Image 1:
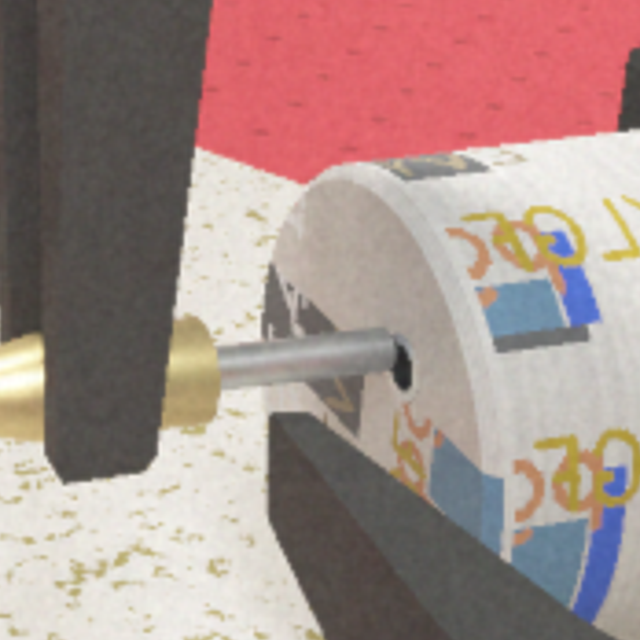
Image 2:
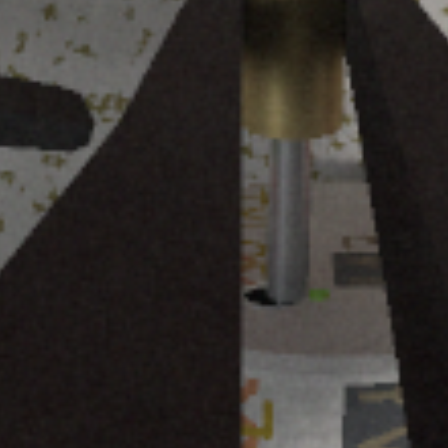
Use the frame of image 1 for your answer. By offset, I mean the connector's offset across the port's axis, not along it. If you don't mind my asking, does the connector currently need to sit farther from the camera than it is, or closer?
closer

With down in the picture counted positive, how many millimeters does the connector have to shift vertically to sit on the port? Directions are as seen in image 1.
2 mm
